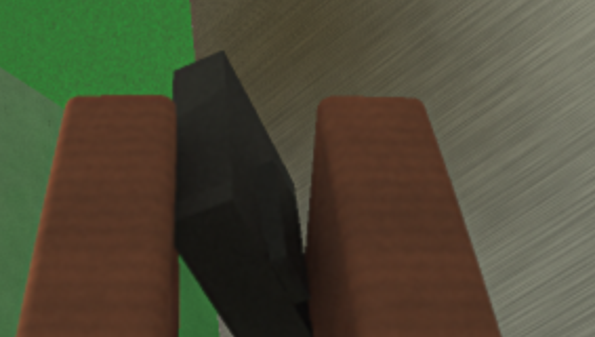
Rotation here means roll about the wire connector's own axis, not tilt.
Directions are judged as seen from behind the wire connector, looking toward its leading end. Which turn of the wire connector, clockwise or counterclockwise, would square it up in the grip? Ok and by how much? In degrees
clockwise, 26°
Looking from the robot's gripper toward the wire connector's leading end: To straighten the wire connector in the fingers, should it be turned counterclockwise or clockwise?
clockwise
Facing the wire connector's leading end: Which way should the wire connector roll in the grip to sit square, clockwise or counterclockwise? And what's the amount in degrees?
counterclockwise, 26°
